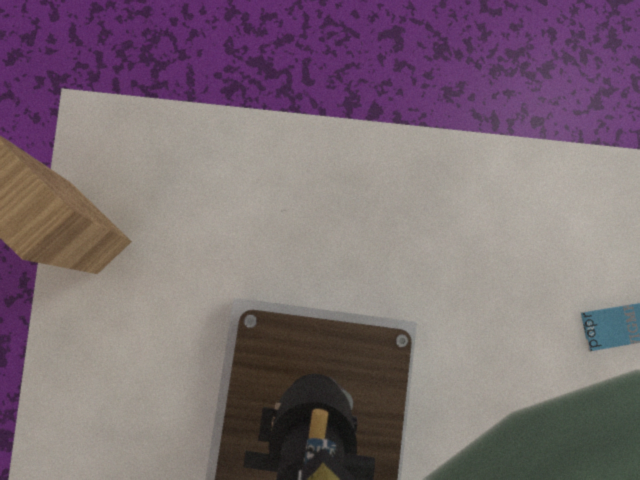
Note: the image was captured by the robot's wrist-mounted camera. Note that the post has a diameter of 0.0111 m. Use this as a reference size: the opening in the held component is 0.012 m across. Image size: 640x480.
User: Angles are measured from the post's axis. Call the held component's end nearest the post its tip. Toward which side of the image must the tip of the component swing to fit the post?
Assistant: Left
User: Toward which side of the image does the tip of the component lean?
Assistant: Right
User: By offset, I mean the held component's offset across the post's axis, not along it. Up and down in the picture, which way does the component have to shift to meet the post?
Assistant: Down
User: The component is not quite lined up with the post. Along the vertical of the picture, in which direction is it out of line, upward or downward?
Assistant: Upward
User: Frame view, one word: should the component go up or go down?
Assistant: down
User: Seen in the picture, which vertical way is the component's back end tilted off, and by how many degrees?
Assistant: Down, 7°
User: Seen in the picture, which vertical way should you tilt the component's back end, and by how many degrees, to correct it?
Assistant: Up, 7°
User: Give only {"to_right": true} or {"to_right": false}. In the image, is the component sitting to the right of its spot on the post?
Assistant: {"to_right": false}
